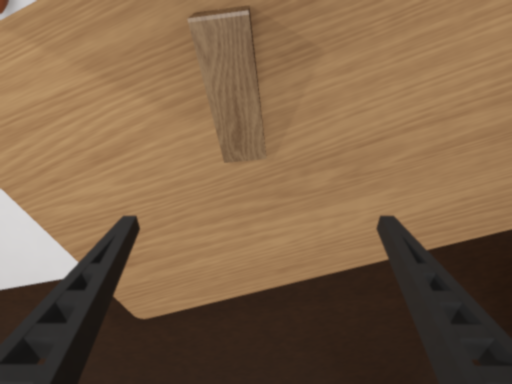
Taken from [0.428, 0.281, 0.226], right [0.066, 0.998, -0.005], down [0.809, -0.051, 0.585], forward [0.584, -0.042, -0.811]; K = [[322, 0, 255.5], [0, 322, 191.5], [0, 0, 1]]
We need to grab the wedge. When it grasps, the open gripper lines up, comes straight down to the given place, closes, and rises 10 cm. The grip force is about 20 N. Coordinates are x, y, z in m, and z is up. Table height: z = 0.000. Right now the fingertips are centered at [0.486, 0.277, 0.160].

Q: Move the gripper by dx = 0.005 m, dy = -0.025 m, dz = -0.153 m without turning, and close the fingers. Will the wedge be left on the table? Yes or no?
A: No

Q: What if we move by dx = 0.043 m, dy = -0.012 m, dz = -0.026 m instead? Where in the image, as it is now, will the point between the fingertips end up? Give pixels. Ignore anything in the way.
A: [236, 259]

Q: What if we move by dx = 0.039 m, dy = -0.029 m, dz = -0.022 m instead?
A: [192, 261]

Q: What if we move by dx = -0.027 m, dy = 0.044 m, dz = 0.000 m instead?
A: [451, 119]

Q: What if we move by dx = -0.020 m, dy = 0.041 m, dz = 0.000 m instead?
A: [432, 148]
